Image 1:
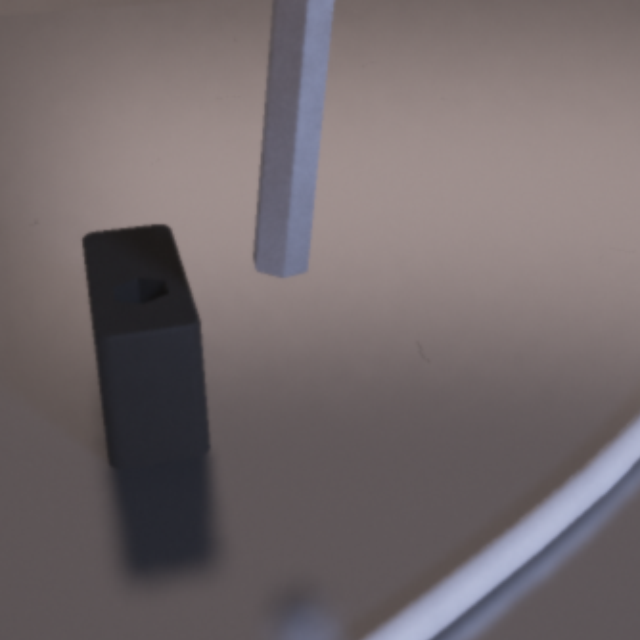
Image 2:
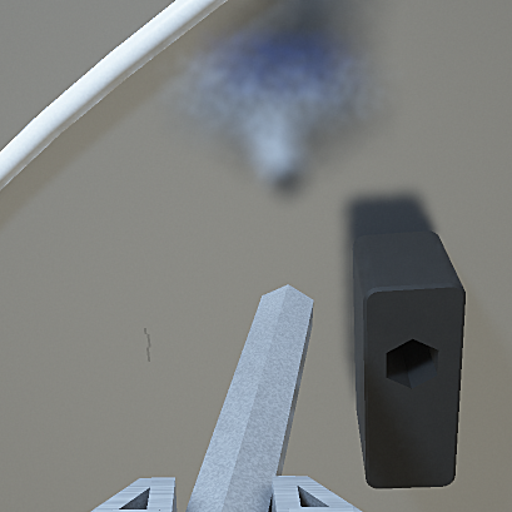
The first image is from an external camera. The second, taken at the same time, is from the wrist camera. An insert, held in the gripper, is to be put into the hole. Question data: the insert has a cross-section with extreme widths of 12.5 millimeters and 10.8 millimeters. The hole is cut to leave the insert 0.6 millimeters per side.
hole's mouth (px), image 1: (140, 290)
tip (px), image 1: (279, 266)
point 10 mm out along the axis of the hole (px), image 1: (136, 250)
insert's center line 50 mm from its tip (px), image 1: (300, 29)
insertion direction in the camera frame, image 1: [0.04, 0.93, 0.37]
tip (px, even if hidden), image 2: (287, 310)
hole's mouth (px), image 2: (412, 364)
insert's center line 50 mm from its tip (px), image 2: (246, 457)
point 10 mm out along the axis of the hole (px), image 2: (418, 387)
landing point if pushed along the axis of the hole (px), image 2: (287, 285)
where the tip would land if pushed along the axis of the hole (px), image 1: (282, 318)
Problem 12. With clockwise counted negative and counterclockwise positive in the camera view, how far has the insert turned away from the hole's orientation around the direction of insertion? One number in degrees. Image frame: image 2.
-5.6°
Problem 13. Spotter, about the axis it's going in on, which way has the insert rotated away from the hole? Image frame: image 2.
Clockwise
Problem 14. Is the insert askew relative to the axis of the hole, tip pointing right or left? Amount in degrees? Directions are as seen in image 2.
right, 6.9°
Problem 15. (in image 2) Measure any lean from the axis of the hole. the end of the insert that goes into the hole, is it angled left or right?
right
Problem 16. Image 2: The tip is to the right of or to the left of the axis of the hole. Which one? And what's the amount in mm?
left, 25 mm
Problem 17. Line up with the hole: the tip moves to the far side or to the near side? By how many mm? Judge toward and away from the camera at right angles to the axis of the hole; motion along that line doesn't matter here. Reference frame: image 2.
far side, 25 mm
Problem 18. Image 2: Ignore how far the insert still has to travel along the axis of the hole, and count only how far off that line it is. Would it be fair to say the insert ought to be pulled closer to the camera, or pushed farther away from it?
pushed
